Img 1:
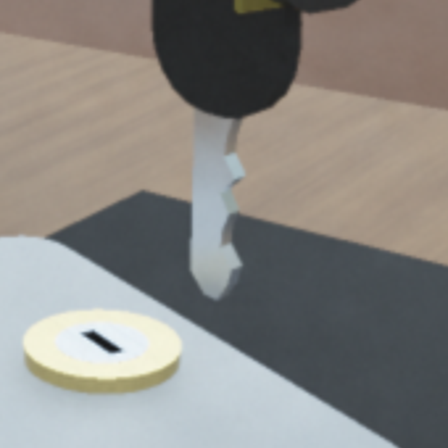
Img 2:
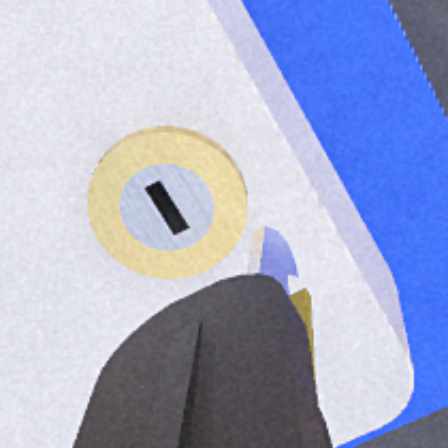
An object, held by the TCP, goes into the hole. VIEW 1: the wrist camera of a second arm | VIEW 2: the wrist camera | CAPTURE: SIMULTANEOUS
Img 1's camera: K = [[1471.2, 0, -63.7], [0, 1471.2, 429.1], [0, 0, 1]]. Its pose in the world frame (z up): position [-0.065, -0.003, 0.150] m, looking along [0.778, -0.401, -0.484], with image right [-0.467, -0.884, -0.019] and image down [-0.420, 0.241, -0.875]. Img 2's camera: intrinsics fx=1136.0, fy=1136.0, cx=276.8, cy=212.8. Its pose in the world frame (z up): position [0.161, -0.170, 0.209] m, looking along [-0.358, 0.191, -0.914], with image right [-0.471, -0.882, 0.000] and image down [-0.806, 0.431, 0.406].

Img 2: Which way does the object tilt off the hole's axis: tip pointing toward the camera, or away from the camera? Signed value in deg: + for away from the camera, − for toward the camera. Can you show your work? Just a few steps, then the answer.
Tip at x=277, y=241
10 mm back along its center line: x=273, y=274
If it were straight, that would be at x=277, y=272
The difference has a component of 1.8 px away from the camera
At about 6.45 px/mm, that's 1.8 / 6.45 = 0.3 mm
Its rear end leans asin(0.3 / 10) = 2° that way, so its tip points toward the camera
=> -2
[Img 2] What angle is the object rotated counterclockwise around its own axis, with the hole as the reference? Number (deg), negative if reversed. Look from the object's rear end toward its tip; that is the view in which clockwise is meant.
+8
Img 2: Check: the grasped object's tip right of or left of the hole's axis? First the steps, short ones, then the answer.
Tip at x=277, y=241, hole at x=167, y=207
Gap along the axis ≈ 8.6 mm
Pushed straight in, it lands at x=277, y=217
Its miss has a component of 110.9 px right
Scale that way ≈ 6.54 px/mm
Offset = 110.9 / 6.54 = 17.0 mm
=> Right
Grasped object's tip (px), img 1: x=215, y=294
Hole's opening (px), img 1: x=102, y=342
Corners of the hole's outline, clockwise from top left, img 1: x=78, y=333, x=93, y=329, x=126, y=351, x=110, y=355
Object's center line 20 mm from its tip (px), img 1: x=219, y=170
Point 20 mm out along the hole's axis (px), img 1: x=106, y=222
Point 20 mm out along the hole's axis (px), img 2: x=154, y=266
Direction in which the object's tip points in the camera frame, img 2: [0.05, -0.43, 0.90]
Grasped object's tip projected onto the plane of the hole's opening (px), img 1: x=211, y=345
